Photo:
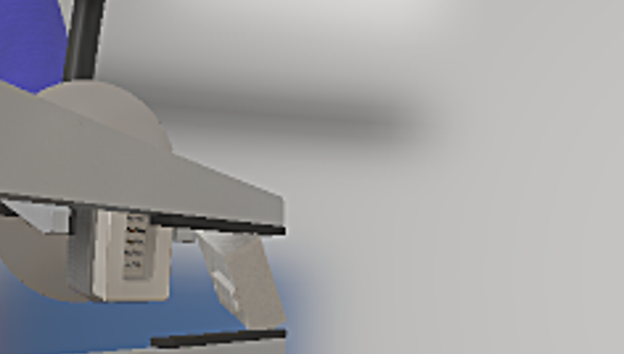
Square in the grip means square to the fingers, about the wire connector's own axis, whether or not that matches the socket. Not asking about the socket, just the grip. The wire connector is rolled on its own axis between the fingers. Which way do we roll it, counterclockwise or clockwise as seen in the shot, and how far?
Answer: Clockwise, 31°
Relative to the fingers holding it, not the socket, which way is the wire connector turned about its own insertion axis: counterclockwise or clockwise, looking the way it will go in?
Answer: Counterclockwise
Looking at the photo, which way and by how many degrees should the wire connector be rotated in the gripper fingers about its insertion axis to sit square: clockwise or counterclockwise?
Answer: clockwise, 31°
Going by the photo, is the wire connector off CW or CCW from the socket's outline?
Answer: It's off 31° CCW.
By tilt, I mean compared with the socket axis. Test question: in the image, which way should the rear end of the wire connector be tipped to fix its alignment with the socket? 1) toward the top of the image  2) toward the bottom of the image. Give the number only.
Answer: 1
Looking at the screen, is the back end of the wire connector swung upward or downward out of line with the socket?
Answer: downward
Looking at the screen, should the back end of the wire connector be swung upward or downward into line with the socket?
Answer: upward
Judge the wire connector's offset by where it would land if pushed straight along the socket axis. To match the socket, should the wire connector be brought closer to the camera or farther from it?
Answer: Closer
